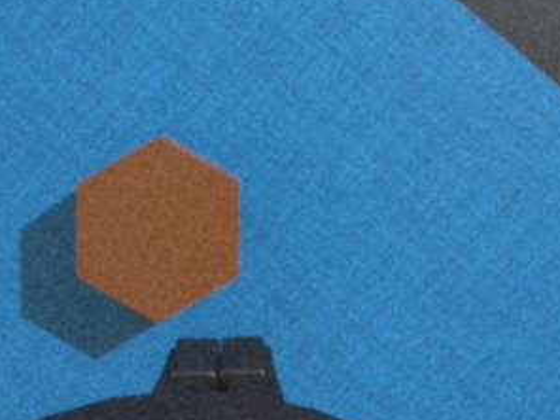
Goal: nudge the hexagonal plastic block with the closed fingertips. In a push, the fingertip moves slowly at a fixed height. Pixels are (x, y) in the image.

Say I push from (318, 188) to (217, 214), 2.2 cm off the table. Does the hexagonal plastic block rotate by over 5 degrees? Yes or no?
No

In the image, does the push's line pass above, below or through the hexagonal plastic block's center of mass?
Through it

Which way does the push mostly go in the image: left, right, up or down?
left
